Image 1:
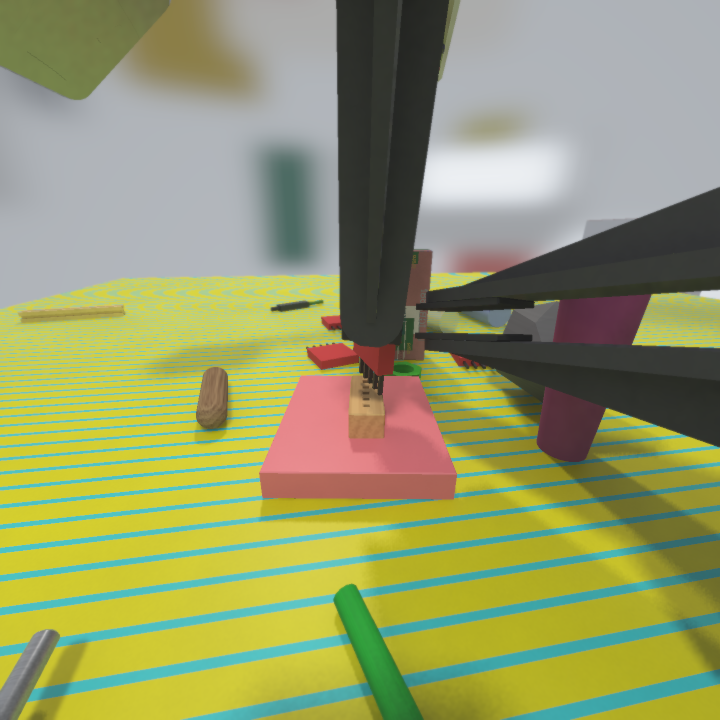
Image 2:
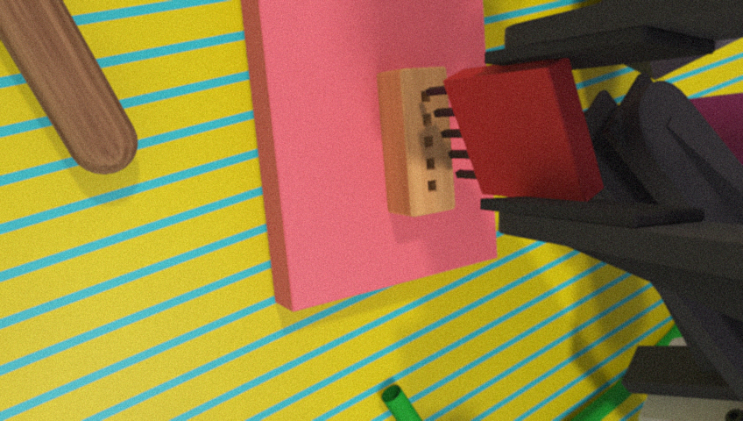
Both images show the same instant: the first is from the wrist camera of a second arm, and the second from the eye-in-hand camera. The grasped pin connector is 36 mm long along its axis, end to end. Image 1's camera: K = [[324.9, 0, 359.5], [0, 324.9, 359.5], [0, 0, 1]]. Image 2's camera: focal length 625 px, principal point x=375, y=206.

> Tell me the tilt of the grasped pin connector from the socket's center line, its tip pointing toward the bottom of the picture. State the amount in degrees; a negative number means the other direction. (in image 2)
0
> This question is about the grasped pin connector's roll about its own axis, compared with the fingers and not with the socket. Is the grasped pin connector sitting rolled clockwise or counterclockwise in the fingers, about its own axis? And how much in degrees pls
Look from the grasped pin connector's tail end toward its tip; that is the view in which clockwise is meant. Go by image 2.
counterclockwise, 27°
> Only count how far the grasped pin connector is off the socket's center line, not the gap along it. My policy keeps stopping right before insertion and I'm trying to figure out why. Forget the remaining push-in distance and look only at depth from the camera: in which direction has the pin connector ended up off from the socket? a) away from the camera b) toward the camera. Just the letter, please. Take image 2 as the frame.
a
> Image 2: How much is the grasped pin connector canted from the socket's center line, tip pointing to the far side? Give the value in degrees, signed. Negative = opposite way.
-3
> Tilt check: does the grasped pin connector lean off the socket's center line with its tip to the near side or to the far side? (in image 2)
near side
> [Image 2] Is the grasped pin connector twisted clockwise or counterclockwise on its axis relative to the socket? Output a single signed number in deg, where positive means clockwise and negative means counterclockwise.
-20
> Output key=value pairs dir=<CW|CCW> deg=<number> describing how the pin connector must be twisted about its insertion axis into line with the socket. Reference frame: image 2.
dir=CW deg=20
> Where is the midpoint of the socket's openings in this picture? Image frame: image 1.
x=366, y=392
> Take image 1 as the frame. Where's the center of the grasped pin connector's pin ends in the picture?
x=369, y=382
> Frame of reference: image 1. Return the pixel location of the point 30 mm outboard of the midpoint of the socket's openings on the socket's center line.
x=367, y=318
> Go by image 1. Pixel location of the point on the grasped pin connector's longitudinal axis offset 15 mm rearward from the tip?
x=372, y=347
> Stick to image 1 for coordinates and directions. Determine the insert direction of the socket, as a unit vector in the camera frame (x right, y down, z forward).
[0.00, 0.93, 0.37]
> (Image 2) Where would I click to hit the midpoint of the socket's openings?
x=429, y=141
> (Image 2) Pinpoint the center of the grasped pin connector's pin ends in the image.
x=443, y=133
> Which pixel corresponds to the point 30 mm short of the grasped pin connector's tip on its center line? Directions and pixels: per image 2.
x=549, y=131
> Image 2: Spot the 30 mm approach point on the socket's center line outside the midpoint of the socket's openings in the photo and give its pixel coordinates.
x=525, y=141
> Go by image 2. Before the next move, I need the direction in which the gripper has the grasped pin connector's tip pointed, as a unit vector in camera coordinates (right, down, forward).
[-0.57, -0.08, 0.82]
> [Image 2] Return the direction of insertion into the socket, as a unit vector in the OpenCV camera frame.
[-0.53, -0.09, 0.84]
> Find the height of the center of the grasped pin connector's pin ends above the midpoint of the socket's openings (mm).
3.5 mm
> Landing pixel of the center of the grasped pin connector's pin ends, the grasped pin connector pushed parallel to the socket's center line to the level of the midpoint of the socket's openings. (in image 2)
x=434, y=133
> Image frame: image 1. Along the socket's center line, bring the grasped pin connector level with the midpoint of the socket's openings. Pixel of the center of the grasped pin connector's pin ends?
x=369, y=390
